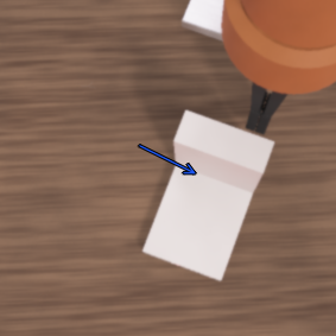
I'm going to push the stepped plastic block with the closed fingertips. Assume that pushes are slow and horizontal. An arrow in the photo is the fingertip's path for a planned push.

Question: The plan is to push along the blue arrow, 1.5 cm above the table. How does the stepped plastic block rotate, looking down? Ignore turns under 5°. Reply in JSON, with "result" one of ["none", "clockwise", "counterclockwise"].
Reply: {"result": "none"}
